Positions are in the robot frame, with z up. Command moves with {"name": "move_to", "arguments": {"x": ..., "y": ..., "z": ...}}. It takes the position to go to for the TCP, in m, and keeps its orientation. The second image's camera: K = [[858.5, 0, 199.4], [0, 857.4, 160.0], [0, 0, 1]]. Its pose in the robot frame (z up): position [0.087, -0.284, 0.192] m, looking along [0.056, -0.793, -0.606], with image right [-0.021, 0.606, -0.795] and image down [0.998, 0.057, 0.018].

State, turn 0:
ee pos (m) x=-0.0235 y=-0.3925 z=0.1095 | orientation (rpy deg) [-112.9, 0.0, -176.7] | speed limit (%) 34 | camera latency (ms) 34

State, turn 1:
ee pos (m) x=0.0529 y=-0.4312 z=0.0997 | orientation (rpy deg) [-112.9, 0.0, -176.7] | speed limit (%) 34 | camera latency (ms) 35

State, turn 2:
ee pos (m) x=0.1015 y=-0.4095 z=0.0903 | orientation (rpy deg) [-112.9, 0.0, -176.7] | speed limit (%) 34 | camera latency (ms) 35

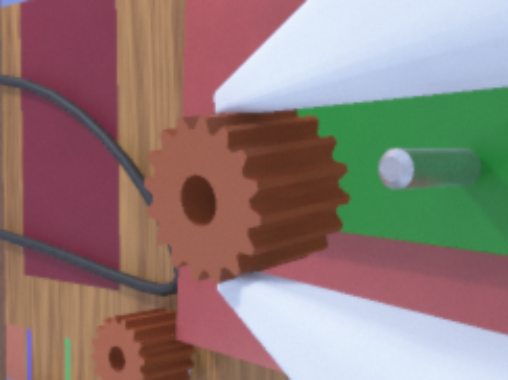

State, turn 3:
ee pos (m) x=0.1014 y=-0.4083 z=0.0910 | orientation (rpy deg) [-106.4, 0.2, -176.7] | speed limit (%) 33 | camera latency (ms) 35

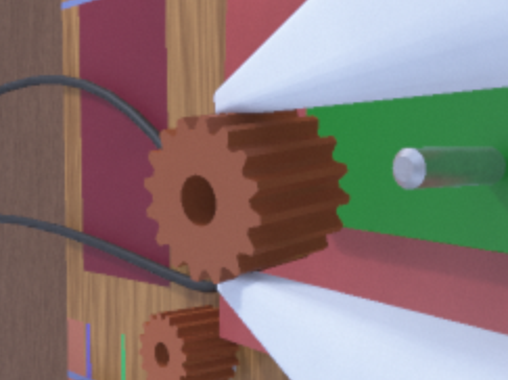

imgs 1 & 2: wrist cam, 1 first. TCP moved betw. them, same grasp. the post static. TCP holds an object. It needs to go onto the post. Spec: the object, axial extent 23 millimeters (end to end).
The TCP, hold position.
{"name": "move_to", "arguments": {"x": 0.1014, "y": -0.4083, "z": 0.0910}}
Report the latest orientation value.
[-106.4, 0.2, -176.7]
